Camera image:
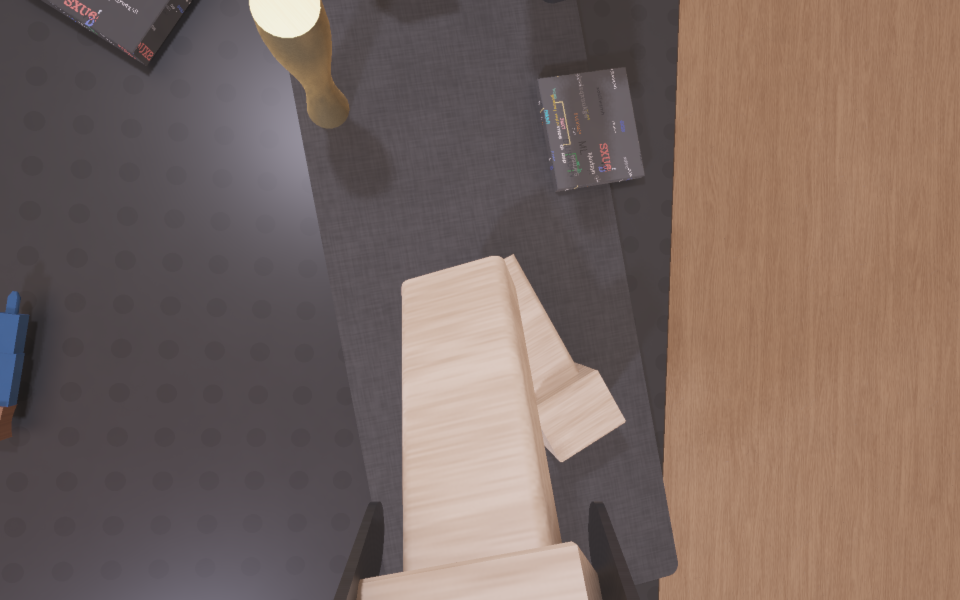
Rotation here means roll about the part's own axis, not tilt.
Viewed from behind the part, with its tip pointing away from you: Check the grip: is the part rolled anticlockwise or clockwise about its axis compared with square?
Anticlockwise

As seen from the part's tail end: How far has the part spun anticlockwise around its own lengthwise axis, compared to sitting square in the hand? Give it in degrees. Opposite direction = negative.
17

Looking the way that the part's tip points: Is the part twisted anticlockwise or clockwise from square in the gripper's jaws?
Anticlockwise

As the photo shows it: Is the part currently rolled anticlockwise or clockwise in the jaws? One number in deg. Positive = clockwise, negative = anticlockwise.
-17
